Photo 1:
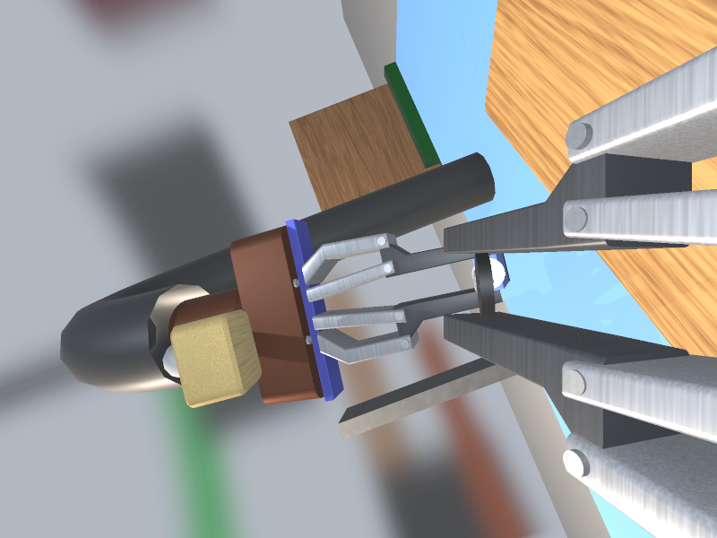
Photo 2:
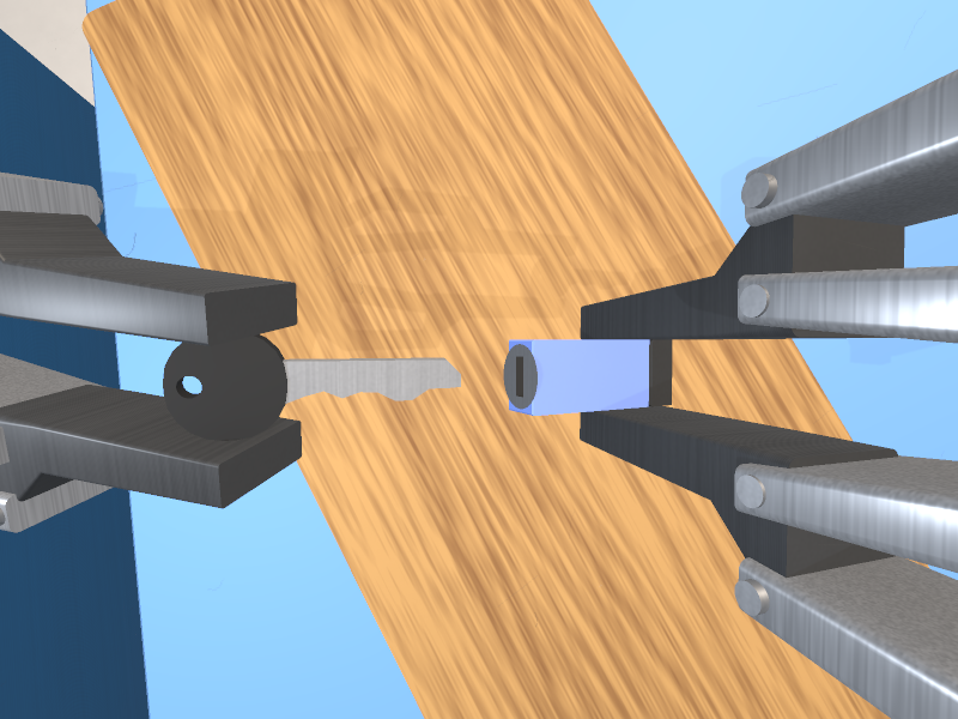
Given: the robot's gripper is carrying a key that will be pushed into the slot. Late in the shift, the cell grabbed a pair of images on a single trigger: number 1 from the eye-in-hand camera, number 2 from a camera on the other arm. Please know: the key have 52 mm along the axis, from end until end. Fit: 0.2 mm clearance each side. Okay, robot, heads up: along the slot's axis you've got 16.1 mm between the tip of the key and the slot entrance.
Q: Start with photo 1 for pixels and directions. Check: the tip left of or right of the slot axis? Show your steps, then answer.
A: Tip at [476, 278], slot at [488, 273]
Gap along the axis ≈ 16.1 mm
Pushed straight in, it lands at [481, 275]
Its miss has a component of 6.5 px left
Scale that way ≈ 2.27 px/mm
Offset = 6.5 / 2.27 = 2.9 mm
Answer: Left
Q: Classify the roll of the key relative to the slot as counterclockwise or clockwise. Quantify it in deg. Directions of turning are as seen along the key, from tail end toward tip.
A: Clockwise, 7°
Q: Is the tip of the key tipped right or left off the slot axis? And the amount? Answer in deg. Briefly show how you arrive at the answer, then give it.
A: Tip at [476, 278]
50 mm back along its center line: [486, 286]
If it were straight, that would be at [452, 293]
The difference has a component of 33.0 px right
At about 3.47 px/mm, that's 33.0 / 3.47 = 9.5 mm
Its tail end leans asin(9.5 / 50) = 11° that way, so its tip points left
Answer: Left, 11°
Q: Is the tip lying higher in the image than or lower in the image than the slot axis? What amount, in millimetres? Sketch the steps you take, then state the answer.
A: Tip at [476, 278], slot at [488, 273]
Gap along the axis ≈ 16.1 mm
Pushed straight in, it lands at [481, 275]
Its miss has a component of 1.8 px down in the image
Scale that way ≈ 2.16 px/mm
Offset = 1.8 / 2.16 = 0.8 mm
Answer: Lower, 0.8 mm
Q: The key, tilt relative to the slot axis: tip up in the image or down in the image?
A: Down
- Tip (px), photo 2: [459, 379]
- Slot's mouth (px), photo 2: [519, 376]
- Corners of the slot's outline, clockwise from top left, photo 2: [516, 356], [523, 356], [523, 397], [516, 395]
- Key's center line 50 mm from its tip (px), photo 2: [182, 385]
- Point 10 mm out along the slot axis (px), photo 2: [479, 377]
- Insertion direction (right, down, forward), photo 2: [0.89, -0.02, 0.45]
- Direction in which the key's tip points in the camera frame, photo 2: [0.96, -0.01, 0.26]
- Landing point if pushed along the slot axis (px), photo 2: [526, 376]
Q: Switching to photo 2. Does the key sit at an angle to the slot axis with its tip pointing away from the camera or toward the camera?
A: Toward
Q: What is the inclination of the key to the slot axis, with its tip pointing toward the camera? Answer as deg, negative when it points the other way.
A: 11
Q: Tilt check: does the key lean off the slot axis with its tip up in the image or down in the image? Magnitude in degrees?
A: Down, 1°
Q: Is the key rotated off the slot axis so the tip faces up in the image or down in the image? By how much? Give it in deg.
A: Down, 1°
